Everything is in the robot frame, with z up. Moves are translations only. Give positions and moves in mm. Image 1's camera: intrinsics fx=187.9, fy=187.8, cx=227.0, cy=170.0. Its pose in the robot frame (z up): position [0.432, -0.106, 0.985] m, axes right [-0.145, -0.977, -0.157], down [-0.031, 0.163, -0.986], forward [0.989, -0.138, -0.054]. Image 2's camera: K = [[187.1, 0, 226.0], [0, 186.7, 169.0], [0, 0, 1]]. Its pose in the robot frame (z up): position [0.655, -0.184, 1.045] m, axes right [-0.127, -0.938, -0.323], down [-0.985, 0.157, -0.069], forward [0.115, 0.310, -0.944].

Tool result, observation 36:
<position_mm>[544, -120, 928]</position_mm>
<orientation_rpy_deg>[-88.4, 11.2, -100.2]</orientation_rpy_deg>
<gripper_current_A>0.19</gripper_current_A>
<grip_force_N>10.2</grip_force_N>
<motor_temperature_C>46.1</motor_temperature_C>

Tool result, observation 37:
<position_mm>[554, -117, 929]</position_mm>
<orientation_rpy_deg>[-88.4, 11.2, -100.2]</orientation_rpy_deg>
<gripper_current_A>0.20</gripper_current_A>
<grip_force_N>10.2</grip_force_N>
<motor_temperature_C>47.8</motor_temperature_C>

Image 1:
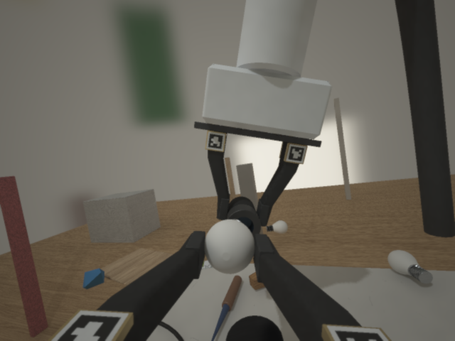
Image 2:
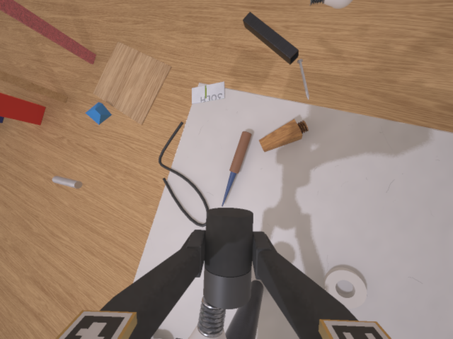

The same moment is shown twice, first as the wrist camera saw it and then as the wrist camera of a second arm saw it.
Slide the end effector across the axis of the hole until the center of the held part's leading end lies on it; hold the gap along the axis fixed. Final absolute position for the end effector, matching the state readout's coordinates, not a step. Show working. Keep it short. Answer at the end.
Now at [554, -117, 929]
Move by [-1, -8, -2]
x: 554 - 1 = 553
y: -117 - 8 = -125
z: 929 - 2 = 927
So: [553, -125, 927]
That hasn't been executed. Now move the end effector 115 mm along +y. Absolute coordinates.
[554, -2, 929]
